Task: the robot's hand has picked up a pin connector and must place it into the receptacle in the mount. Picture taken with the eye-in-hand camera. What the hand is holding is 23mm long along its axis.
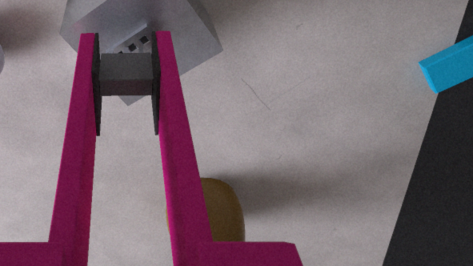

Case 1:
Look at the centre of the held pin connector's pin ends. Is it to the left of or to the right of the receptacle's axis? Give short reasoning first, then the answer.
Tip at [126, 49], receptacle at [132, 48]
Gap along the axis ≈ 1.5 mm
Pushed straight in, it lands at [126, 46]
Its miss has a component of 6.2 px to the left
Scale that way ≈ 2.86 px/mm
Offset = 6.2 / 2.86 = 2.2 mm
Answer: Left

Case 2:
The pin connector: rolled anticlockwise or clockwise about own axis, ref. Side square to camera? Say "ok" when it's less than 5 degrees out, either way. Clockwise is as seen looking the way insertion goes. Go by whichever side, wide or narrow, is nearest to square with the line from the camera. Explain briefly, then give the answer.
Across its tip, its midline runs from [109, 49] to [143, 48]
Square to the camera, that would run from [109, 49] to [143, 49]
So it's rolled about 1° anticlockwise
Answer: ok

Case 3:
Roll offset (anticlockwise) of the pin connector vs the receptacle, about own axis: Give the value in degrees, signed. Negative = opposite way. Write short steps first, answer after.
Across its tip, its midline runs from [109, 49] to [143, 48]
Matched to the receptacle, that would run from [112, 57] to [139, 40]
So it's rolled about 36° clockwise
Answer: -36

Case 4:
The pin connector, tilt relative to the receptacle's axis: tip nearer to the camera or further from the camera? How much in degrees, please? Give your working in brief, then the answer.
Tip at [126, 49]
20 mm back along its center line: [126, 81]
If it were straight, that would be at [126, 82]
The difference has a component of 1.1 px nearer to the camera
At about 2.65 px/mm, that's 1.1 / 2.65 = 0.4 mm
Its rear end leans asin(0.4 / 20) = 1° that way, so its tip points further from the camera
Answer: Further, 1 degree

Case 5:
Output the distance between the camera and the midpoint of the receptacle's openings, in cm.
14.7 cm

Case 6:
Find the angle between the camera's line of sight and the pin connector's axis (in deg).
30 degrees

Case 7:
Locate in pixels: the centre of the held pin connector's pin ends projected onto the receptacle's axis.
[132, 50]
